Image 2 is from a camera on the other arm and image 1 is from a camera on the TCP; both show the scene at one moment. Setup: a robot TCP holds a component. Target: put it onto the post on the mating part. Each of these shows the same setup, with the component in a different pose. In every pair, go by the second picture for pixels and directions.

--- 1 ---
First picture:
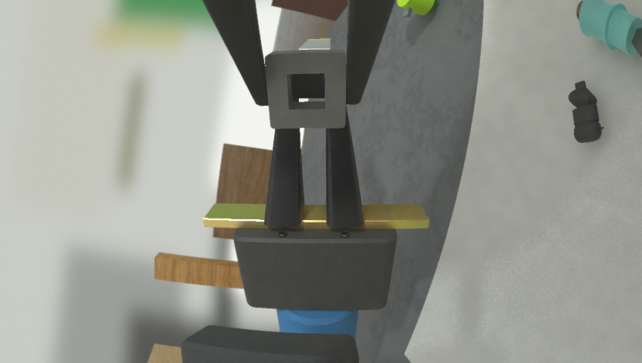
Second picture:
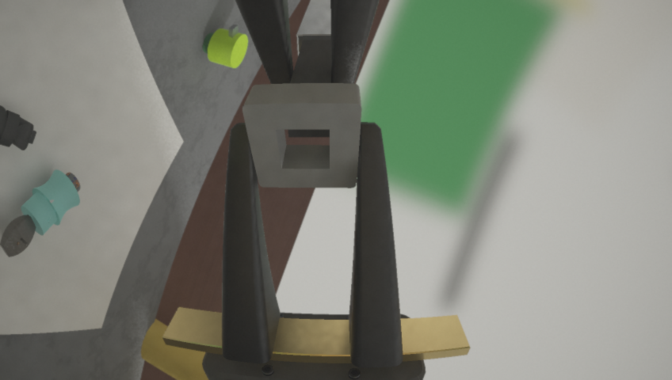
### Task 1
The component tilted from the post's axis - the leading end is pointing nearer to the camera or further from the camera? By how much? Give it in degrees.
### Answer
0°
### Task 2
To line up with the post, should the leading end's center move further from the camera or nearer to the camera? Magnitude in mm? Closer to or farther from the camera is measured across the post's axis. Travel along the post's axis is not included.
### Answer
0.0 mm
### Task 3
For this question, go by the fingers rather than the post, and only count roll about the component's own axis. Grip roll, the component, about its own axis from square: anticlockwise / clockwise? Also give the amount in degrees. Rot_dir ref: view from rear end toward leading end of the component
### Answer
0°
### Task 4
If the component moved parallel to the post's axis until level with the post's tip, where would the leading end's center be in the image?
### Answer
(308, 120)

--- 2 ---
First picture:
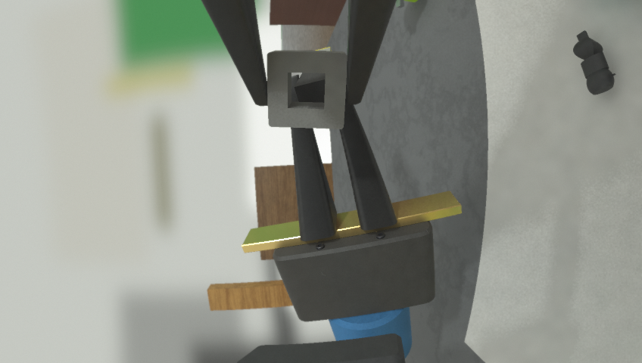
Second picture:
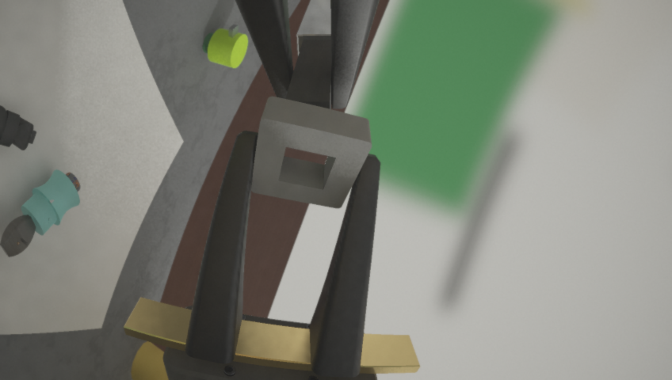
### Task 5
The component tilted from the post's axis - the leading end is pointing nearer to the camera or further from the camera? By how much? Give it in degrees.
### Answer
Nearer, 2°
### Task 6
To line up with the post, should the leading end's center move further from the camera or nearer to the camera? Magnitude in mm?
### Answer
Nearer, 6.5 mm
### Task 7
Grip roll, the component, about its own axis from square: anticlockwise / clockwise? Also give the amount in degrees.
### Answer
Clockwise, 3°
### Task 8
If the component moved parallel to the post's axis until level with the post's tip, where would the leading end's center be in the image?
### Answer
(309, 136)

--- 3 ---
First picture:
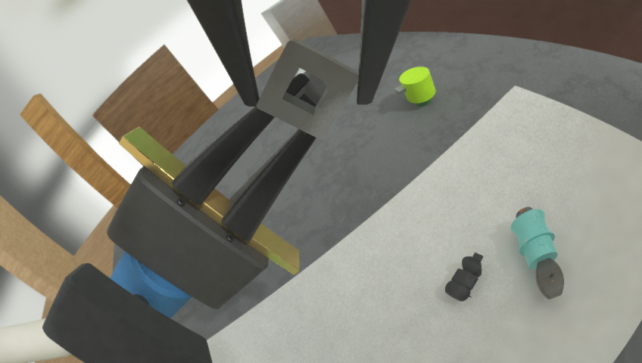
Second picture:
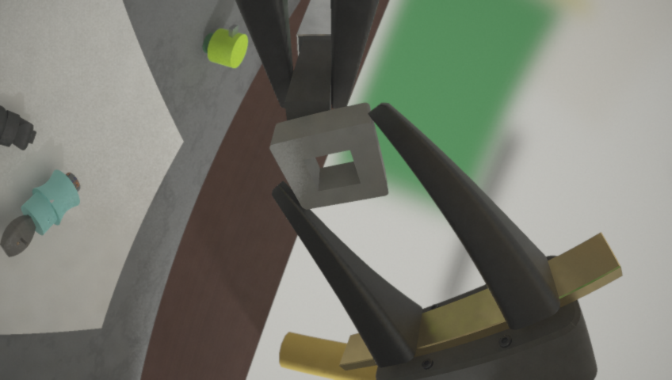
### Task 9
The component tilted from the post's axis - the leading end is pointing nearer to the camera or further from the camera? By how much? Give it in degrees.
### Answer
0°
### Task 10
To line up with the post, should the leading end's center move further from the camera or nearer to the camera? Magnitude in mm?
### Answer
Nearer, 10.3 mm
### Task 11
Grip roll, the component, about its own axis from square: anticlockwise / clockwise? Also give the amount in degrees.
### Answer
Clockwise, 30°
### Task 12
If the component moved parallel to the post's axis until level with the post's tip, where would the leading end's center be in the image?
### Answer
(333, 147)

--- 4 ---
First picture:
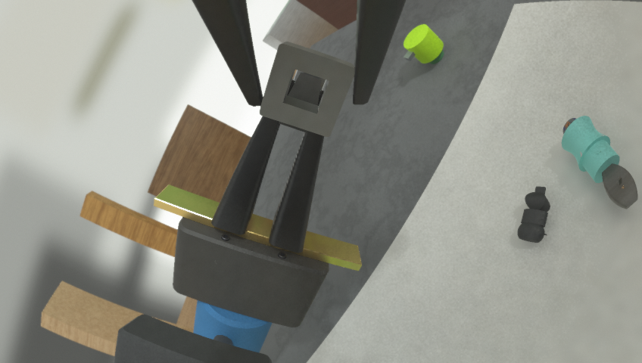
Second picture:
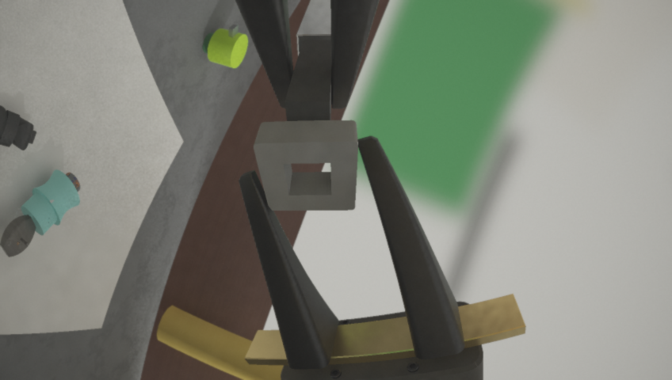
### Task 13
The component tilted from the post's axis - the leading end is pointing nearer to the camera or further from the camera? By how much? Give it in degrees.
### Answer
0°
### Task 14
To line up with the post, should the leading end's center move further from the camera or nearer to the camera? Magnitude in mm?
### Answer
Nearer, 14.3 mm
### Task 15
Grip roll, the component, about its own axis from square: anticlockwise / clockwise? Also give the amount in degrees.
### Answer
Clockwise, 20°
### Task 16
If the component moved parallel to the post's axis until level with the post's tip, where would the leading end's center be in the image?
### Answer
(310, 154)

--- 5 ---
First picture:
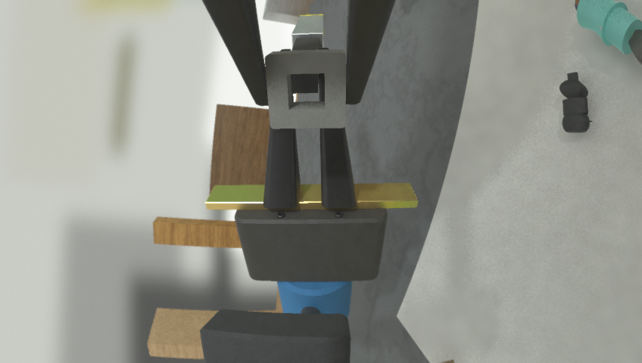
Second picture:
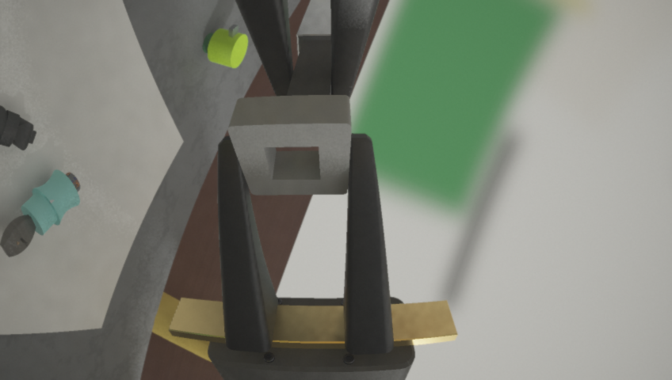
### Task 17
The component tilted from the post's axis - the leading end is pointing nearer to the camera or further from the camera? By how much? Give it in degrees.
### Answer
Nearer, 8°
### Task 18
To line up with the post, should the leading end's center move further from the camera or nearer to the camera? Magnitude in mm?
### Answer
Nearer, 0.6 mm
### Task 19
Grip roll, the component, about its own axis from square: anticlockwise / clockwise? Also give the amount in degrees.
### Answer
0°
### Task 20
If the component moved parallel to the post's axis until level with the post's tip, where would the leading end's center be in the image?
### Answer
(299, 120)
